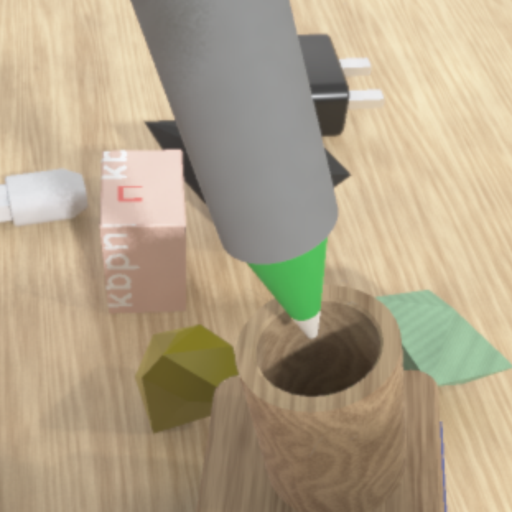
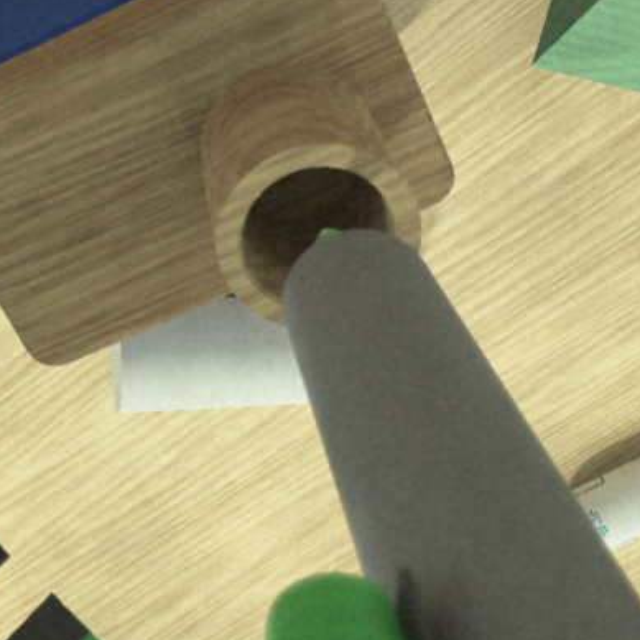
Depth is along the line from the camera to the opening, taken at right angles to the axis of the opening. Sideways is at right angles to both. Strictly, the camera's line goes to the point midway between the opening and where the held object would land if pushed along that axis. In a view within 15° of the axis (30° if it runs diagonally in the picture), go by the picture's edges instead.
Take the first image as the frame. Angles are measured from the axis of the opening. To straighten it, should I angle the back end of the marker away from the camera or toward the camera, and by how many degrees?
Toward the camera, 3 degrees
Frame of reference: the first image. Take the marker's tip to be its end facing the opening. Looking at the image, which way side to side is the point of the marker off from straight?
Right
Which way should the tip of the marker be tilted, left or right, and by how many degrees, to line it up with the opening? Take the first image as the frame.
Left, 5 degrees
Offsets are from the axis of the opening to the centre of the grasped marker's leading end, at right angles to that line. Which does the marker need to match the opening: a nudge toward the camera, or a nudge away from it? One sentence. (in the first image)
It needs a nudge toward the camera.
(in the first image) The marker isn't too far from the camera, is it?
Yes, it is.
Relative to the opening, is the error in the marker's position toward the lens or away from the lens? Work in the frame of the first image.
Away from the lens
